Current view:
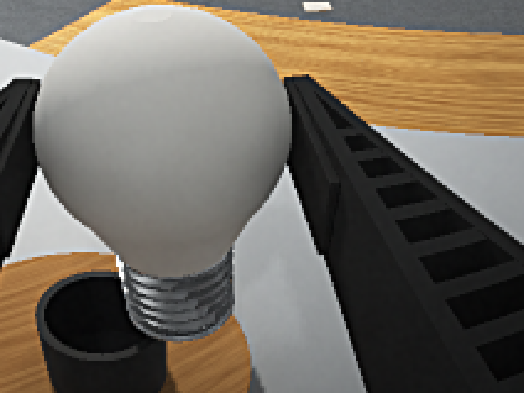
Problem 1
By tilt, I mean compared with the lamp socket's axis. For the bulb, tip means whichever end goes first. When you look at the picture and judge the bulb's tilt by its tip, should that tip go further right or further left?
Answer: The tip should go further left.

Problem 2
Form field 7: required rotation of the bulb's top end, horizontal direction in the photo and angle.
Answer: Right, 4°

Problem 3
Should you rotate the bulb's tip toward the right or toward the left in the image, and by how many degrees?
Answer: Toward the left, 4°

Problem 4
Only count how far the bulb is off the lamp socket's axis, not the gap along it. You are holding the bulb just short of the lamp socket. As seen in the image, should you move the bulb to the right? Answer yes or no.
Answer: No

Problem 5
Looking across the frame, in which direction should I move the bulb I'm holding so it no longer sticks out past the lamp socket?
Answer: To the left.
